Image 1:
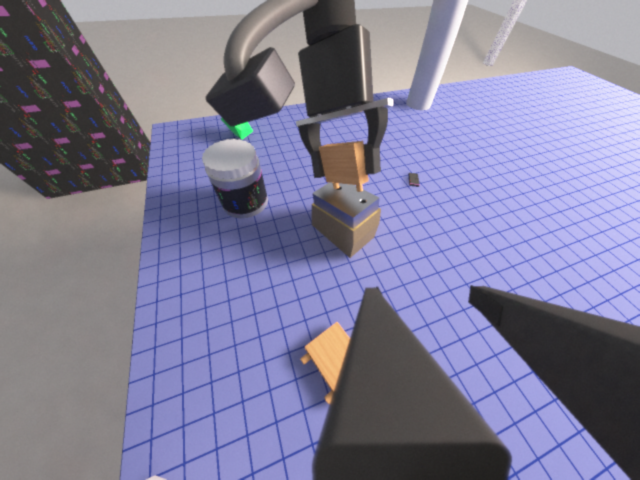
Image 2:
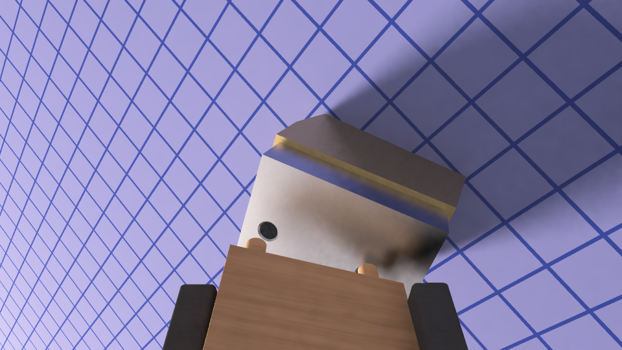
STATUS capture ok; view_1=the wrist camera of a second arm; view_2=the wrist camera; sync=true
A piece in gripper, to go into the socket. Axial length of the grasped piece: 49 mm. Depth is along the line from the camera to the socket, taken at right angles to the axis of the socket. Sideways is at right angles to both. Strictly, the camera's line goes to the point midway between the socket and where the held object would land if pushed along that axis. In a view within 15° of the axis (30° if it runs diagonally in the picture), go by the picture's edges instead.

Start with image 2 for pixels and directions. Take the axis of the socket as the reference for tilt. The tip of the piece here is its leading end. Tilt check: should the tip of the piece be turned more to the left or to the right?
right

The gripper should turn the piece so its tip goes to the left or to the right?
So the tip goes to the right.

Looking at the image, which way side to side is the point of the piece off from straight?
Left

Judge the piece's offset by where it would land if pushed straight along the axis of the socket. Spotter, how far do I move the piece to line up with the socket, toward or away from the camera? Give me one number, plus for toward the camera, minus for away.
-4.8 mm

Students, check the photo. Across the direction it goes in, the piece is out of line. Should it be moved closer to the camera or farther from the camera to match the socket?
Farther

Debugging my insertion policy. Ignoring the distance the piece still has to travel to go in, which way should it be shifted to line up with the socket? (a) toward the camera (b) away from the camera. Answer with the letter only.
b

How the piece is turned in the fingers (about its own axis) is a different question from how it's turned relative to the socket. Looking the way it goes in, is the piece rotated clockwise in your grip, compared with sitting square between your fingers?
Yes

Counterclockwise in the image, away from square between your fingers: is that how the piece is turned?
No

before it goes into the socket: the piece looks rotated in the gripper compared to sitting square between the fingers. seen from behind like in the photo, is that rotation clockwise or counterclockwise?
clockwise

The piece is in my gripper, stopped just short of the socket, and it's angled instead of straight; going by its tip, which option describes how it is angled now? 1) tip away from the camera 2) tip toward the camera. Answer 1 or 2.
2

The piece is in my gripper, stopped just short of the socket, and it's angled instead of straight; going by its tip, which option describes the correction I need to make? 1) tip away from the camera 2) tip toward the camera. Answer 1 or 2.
1
